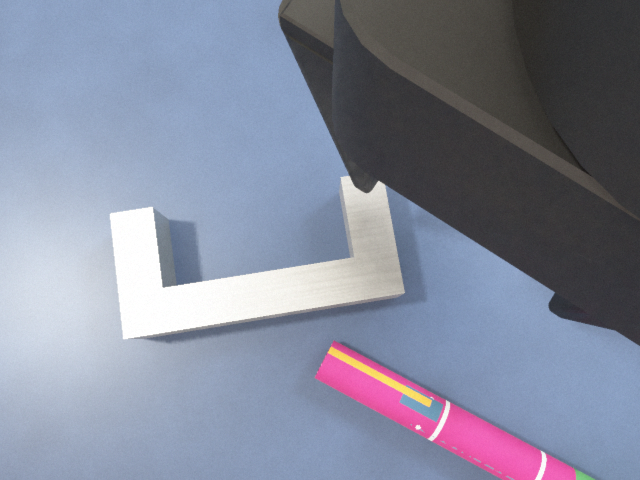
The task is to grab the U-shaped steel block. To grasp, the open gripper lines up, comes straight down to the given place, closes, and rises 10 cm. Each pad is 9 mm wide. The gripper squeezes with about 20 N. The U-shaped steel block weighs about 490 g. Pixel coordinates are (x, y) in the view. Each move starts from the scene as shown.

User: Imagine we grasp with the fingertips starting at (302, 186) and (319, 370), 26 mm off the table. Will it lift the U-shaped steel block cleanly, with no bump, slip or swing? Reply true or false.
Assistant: false

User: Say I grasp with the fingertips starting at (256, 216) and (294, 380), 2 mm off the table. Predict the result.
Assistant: It's held firmly, and lifts cleanly.

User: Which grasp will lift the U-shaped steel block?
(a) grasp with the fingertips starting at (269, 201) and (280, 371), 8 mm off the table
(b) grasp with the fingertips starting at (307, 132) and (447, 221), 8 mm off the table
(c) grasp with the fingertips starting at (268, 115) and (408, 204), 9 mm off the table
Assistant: (a)

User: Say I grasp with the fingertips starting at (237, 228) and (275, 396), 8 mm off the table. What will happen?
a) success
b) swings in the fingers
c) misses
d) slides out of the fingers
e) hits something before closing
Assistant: a

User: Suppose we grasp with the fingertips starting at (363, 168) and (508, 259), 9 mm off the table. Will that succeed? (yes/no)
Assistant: no

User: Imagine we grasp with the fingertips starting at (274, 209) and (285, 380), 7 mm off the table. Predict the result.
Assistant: It's held firmly, and lifts cleanly.

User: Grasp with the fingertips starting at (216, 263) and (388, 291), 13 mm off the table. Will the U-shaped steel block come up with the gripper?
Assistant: No.

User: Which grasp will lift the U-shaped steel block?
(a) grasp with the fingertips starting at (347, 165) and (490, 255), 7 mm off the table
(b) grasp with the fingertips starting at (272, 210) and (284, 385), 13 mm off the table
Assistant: (b)
